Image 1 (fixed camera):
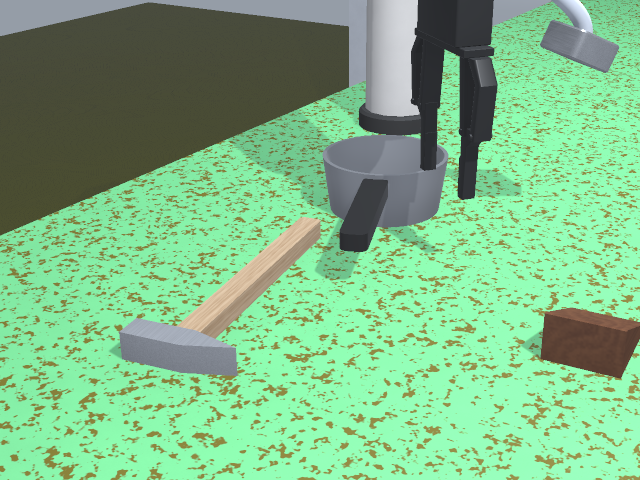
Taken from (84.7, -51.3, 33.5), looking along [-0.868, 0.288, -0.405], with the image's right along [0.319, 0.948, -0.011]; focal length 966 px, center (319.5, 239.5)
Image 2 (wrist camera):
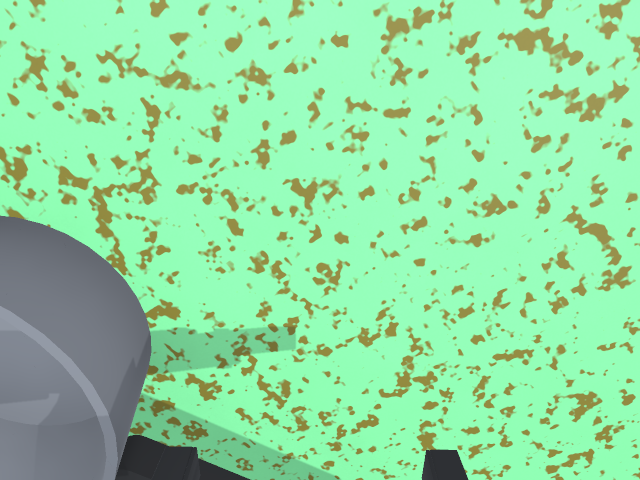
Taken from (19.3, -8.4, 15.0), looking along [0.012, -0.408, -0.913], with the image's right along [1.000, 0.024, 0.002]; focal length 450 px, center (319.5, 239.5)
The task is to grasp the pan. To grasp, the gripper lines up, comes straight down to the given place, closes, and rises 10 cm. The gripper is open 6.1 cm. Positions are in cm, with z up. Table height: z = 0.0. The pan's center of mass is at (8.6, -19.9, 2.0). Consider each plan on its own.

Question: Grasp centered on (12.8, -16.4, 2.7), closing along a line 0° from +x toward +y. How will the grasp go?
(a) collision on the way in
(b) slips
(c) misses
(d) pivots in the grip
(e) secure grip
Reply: d

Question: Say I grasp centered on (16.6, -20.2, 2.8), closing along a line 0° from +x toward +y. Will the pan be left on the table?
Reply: Yes
